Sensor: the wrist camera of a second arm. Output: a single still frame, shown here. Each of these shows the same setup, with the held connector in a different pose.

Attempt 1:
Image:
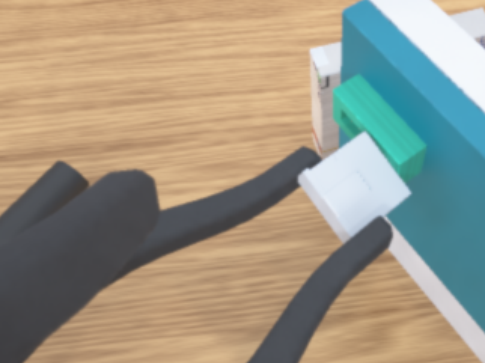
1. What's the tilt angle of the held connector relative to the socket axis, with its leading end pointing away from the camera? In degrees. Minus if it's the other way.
9

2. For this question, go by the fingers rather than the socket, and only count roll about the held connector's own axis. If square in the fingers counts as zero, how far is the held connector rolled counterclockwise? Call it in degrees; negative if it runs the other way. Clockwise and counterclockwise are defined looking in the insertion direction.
-21

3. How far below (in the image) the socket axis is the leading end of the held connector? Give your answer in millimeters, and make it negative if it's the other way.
10.2

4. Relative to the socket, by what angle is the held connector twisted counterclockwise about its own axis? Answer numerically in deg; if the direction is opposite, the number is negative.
-21
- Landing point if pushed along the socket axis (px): [387, 162]

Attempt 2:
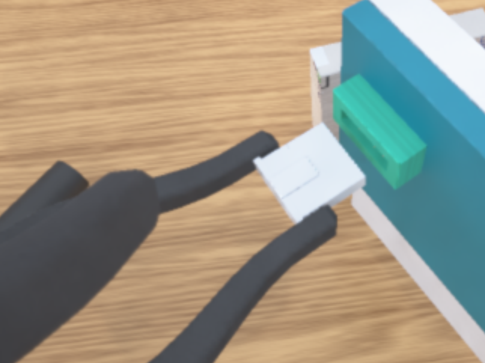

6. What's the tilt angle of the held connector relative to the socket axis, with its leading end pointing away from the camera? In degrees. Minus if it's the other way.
-4

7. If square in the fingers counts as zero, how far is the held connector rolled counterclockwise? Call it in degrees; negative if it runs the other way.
0

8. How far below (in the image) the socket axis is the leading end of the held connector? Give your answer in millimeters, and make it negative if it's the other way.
0.1

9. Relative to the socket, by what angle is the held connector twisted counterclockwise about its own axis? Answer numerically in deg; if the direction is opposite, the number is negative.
0
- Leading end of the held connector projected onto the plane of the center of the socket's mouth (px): [363, 140]
